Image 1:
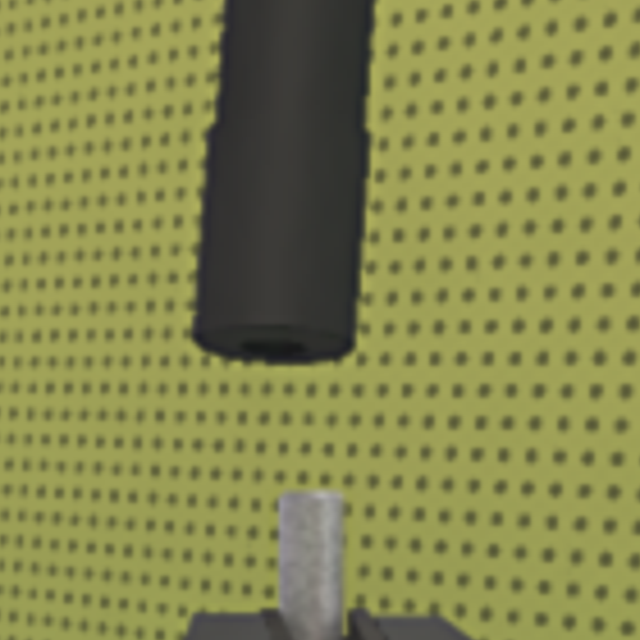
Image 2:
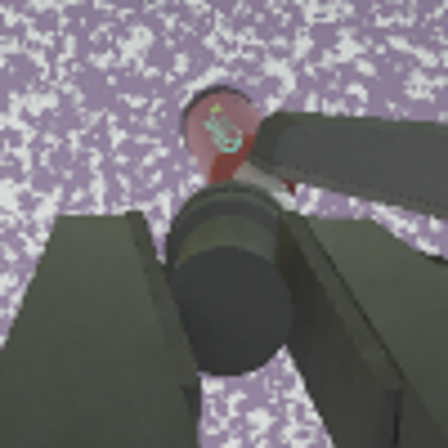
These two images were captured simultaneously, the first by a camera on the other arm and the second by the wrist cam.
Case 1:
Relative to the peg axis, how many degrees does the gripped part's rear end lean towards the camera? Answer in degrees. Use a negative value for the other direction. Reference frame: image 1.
-8
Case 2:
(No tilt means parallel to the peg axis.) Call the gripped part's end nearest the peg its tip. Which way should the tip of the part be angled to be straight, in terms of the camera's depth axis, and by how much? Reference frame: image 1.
Away from the camera, 8°
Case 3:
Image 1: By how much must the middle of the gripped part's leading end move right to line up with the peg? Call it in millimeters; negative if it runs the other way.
3
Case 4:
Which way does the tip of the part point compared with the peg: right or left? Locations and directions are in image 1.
Left
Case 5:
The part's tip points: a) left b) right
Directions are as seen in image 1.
a
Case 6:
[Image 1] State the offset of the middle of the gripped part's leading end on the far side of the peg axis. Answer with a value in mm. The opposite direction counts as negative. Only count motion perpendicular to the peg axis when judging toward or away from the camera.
5
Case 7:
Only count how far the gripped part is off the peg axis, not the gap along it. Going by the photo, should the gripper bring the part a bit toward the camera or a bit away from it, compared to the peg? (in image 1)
A bit toward the camera, 5 mm.
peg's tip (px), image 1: (311, 491)
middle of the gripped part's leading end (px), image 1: (273, 347)
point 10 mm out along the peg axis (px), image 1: (311, 364)
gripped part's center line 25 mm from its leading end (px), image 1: (296, 45)
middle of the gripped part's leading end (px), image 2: (231, 241)
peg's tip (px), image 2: (276, 215)
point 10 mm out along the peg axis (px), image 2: (286, 232)
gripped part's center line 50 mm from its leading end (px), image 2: (228, 281)
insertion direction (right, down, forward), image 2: [0.06, -0.26, 0.96]
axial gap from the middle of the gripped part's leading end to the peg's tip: 12 mm
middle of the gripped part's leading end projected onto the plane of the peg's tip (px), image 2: (221, 220)
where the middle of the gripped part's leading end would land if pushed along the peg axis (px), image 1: (273, 493)
